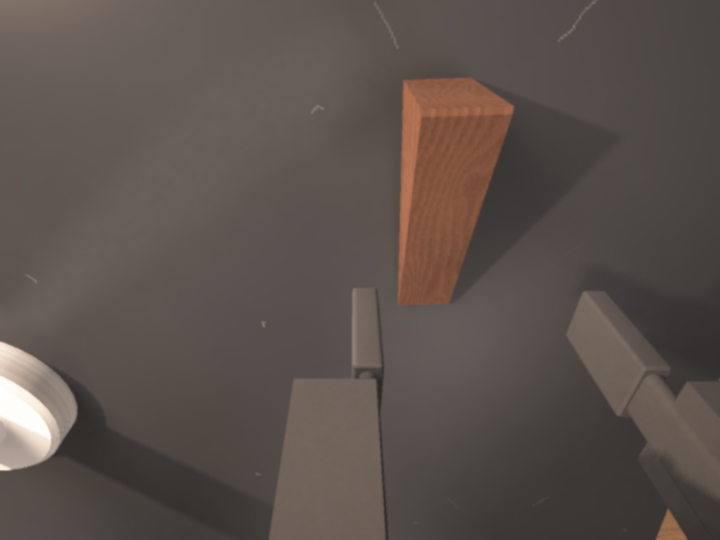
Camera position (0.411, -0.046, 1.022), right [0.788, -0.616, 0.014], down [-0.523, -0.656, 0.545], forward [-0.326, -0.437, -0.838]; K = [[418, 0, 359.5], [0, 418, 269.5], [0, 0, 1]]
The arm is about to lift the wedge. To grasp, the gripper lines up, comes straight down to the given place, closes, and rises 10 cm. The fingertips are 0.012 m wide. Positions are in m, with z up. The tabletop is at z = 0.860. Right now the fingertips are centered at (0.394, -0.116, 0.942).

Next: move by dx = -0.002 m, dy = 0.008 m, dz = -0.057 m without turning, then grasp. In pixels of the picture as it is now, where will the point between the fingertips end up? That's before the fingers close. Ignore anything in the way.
(418, 199)

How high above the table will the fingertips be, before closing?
0.025 m

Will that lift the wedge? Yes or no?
Yes
